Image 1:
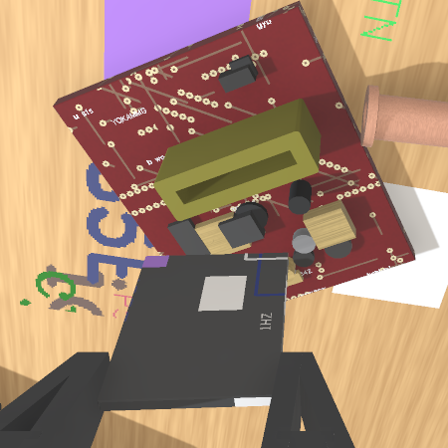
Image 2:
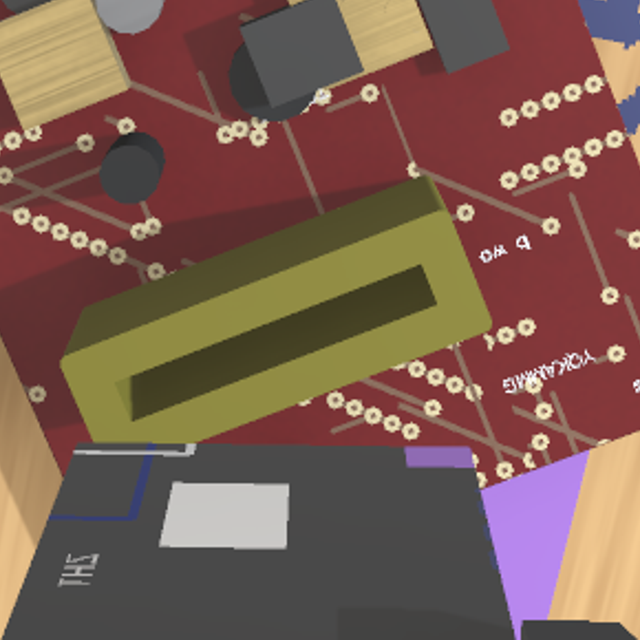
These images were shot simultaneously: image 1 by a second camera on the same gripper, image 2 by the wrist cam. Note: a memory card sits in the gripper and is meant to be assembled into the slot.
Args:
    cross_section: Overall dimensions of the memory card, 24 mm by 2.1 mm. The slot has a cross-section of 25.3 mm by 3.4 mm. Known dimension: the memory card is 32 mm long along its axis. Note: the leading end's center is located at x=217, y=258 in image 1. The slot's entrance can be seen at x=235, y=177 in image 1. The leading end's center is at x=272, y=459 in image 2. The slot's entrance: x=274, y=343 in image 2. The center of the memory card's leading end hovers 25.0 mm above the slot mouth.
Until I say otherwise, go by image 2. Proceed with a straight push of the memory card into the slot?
Not yet. Turn the memory card 21.9° counterclockwise, as seen from its back end. Then guide it straight in.

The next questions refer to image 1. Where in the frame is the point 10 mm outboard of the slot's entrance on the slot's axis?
x=228, y=206

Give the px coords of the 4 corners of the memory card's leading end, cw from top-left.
x=146, y=255, x=288, y=251, x=288, y=261, x=148, y=265

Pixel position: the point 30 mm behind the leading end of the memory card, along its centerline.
x=190, y=392

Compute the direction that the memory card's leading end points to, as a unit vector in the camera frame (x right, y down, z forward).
[-0.04, -0.55, 0.83]

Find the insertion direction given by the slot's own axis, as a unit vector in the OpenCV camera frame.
[-0.01, -0.57, 0.82]

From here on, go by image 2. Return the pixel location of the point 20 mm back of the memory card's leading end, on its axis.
x=261, y=618

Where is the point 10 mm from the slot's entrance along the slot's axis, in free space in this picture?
x=274, y=385

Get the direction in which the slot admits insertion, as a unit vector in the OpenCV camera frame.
[0.03, -0.15, 0.99]

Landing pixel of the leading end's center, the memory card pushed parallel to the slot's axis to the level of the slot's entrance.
x=273, y=339

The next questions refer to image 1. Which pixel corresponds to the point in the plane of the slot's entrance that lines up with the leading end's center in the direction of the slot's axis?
x=236, y=179
